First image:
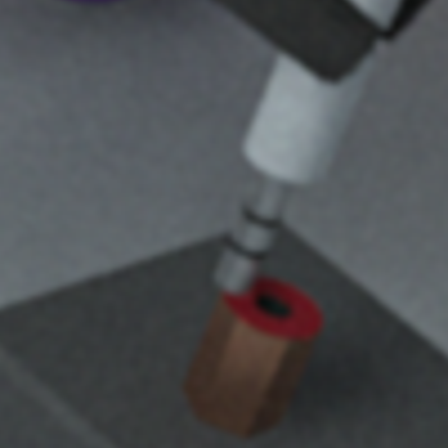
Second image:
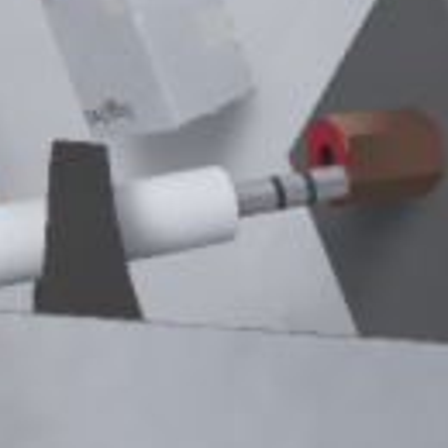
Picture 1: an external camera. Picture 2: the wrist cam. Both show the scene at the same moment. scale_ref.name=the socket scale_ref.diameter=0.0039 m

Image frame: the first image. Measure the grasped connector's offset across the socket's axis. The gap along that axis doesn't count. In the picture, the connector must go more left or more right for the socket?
More right
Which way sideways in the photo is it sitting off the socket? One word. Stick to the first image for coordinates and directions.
left
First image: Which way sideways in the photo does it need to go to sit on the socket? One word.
right
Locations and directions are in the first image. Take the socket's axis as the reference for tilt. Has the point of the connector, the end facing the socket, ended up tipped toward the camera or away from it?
Toward the camera
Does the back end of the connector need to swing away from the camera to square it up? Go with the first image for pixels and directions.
No
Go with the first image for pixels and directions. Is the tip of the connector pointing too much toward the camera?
Yes
